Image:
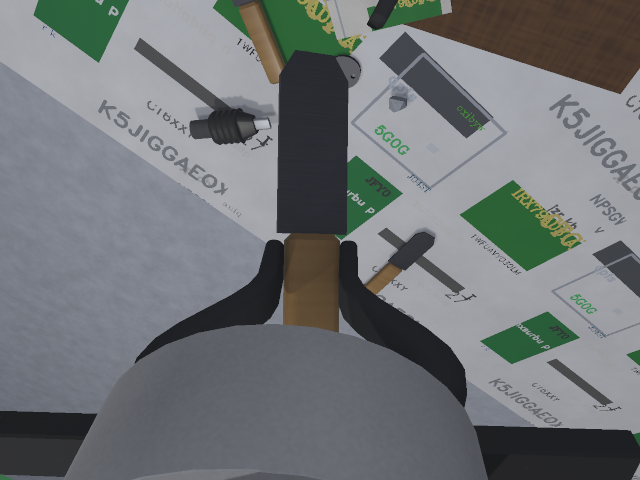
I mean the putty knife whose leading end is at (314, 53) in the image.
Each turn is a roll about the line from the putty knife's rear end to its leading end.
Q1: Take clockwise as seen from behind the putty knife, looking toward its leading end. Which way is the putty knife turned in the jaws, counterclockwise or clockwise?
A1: clockwise

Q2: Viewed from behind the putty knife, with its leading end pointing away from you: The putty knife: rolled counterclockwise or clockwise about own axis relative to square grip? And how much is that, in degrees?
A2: 22° clockwise

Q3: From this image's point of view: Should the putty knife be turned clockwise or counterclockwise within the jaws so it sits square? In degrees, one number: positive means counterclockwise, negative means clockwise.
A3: +22
